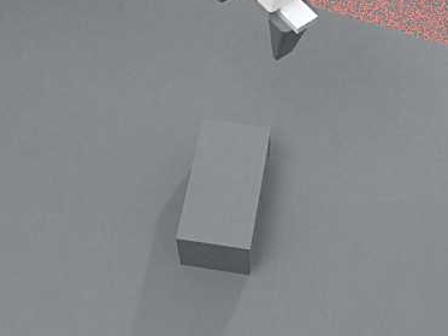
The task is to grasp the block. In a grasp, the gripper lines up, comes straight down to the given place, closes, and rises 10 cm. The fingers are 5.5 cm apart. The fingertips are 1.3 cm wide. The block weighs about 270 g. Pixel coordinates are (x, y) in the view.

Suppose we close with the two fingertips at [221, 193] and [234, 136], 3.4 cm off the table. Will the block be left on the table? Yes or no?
Yes
